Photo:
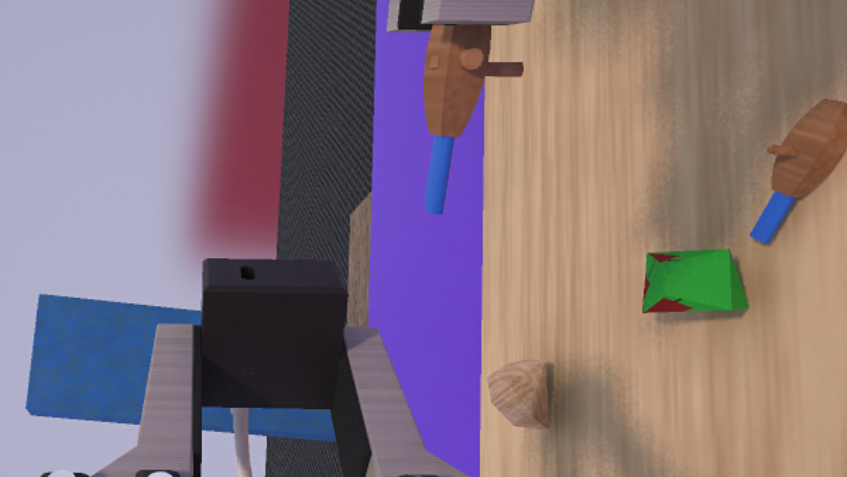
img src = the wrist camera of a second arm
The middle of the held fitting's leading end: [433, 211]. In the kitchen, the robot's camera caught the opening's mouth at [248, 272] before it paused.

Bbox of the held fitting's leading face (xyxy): [423, 208, 442, 214]
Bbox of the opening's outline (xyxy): [240, 266, 255, 278]
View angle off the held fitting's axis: 80.9°
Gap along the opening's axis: 12 mm
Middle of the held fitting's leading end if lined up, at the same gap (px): [251, 210]
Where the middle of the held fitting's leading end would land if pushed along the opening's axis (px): [421, 272]
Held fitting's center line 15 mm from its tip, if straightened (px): [449, 126]

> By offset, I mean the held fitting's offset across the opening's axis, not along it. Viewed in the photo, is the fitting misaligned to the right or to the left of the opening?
Right

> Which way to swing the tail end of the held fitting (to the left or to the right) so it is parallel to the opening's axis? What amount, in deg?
1.5° right

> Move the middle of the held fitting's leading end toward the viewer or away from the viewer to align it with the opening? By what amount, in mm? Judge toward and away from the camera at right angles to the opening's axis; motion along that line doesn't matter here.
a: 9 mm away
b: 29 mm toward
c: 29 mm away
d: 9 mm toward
d

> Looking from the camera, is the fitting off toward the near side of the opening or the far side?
Far side

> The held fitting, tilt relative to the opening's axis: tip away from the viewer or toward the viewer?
Toward

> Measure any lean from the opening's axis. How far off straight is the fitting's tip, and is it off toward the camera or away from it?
6.1°, toward the camera

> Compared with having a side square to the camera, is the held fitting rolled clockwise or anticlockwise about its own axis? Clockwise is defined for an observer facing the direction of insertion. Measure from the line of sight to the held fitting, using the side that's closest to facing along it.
Anticlockwise
